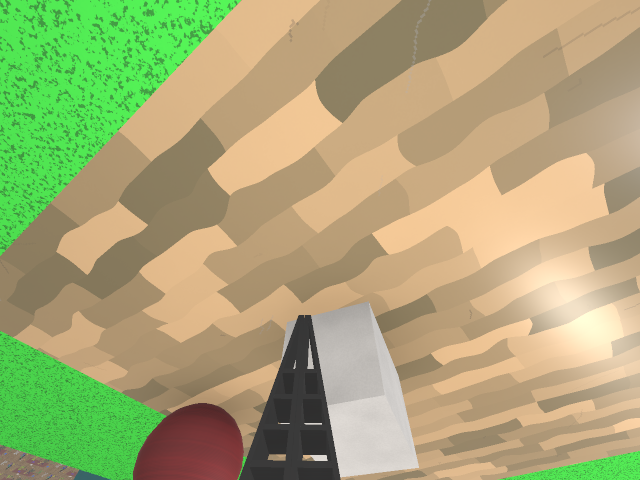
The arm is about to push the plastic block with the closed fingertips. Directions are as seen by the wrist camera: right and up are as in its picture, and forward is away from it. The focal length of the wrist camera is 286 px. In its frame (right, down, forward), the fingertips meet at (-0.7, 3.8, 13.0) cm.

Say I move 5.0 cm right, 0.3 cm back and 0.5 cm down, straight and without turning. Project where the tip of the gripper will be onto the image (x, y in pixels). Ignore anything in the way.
(417, 336)

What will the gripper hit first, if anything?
Nothing

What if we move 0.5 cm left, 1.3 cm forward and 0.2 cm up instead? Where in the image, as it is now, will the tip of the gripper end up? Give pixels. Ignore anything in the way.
(297, 311)

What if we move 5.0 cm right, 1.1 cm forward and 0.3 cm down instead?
(409, 323)
